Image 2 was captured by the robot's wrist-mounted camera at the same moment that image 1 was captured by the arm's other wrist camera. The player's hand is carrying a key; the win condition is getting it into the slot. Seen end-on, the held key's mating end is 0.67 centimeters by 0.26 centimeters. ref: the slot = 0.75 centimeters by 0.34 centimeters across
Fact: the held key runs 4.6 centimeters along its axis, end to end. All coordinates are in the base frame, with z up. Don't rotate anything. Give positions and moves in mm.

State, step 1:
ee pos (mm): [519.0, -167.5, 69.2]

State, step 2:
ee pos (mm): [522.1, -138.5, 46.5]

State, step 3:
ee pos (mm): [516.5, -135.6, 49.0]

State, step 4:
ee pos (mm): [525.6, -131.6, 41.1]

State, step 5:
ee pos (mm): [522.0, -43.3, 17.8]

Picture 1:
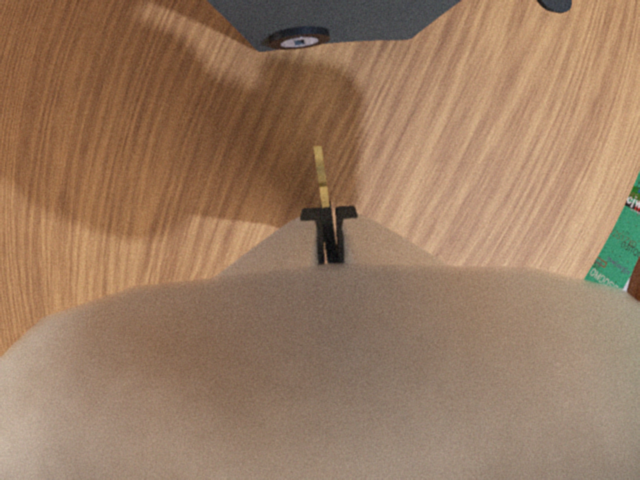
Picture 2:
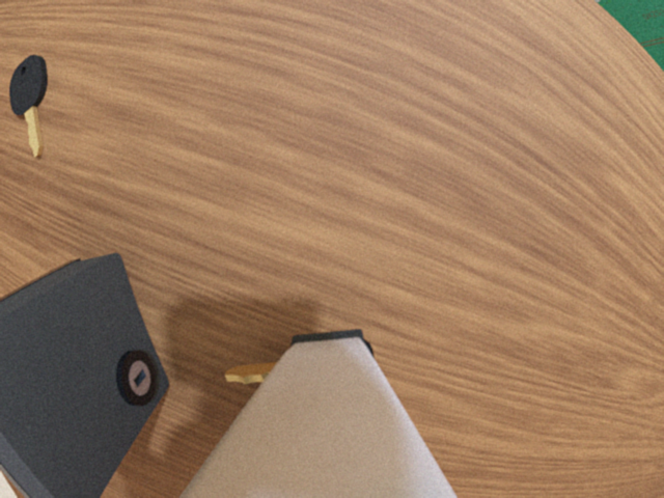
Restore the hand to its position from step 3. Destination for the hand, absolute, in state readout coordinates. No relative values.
[516.5, -135.6, 49.0]

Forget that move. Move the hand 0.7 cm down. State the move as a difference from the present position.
[0.0, 0.0, -7.0]
